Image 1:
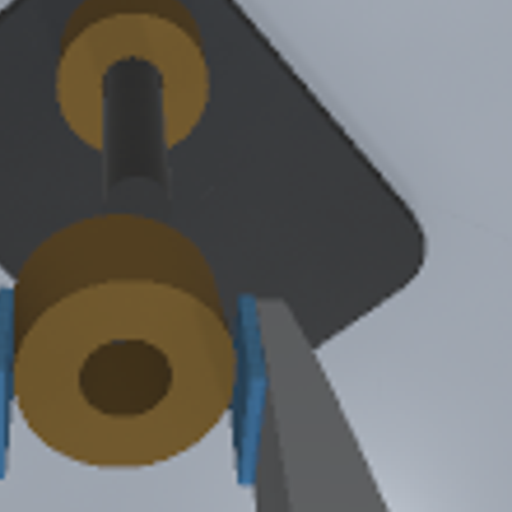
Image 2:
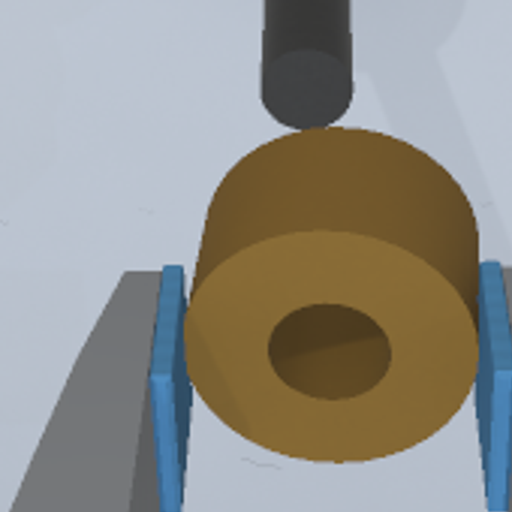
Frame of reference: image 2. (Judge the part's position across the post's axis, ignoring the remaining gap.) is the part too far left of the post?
no
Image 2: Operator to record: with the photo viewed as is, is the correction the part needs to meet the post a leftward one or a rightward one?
Leftward
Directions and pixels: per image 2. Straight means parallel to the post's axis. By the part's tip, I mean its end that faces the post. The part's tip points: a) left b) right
b
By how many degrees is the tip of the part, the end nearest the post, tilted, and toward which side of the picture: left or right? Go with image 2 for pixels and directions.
4.2° to the right
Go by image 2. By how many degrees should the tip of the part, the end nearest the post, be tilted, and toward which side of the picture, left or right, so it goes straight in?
4.2° to the left
